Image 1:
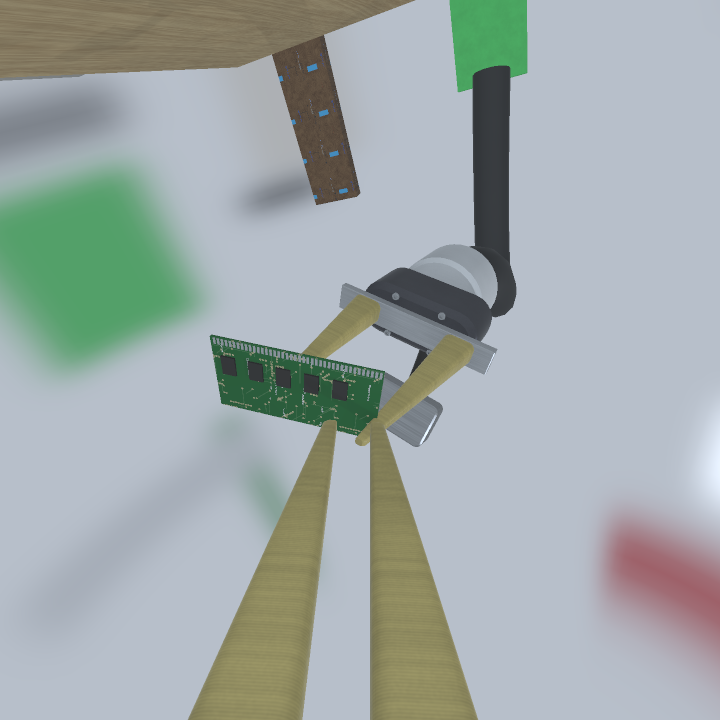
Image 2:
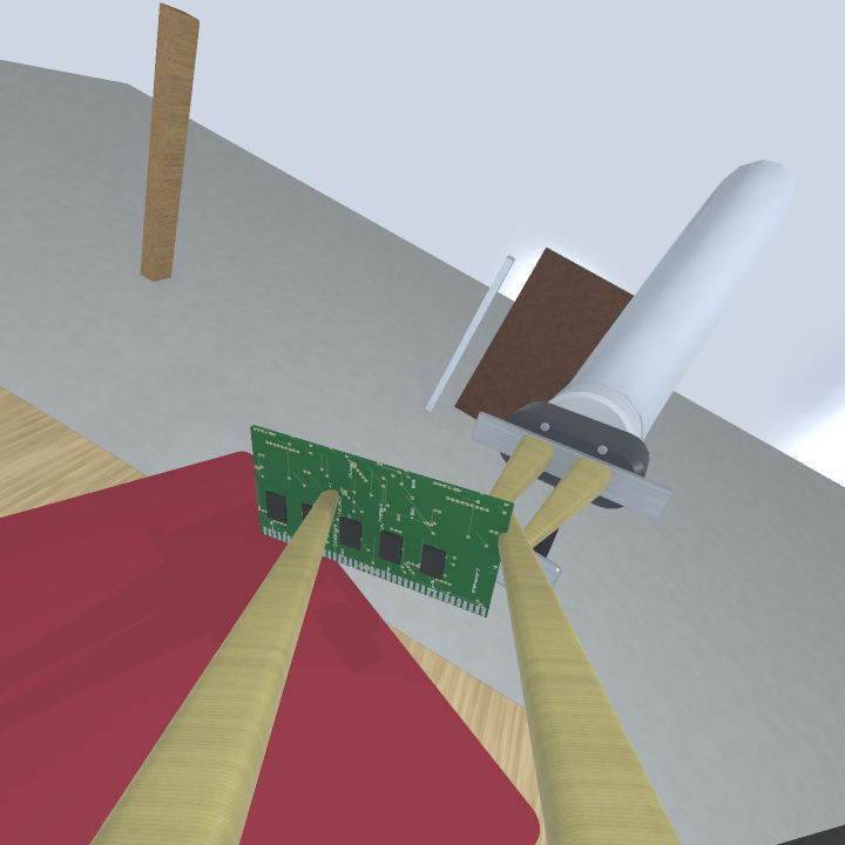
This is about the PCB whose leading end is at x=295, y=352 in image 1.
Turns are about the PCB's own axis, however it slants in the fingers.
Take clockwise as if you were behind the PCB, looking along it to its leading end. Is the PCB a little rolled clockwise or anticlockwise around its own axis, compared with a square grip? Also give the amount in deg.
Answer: 19 degrees clockwise
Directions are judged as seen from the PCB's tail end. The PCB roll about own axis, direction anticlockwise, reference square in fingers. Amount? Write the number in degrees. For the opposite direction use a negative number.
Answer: -19
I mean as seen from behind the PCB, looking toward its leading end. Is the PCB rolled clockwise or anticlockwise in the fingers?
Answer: Clockwise
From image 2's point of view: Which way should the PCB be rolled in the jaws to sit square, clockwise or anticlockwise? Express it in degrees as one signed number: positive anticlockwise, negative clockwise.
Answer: 19
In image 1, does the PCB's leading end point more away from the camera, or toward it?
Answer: Toward
